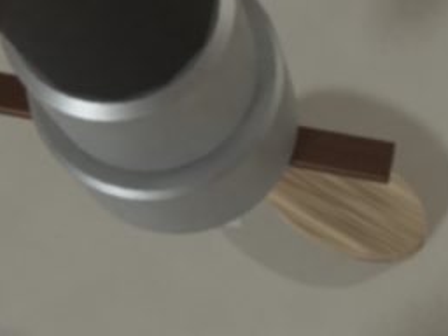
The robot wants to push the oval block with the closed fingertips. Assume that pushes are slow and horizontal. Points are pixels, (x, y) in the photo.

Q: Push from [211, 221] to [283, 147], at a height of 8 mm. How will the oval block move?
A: It slides, and turns clockwise by about 35° (seen from above).
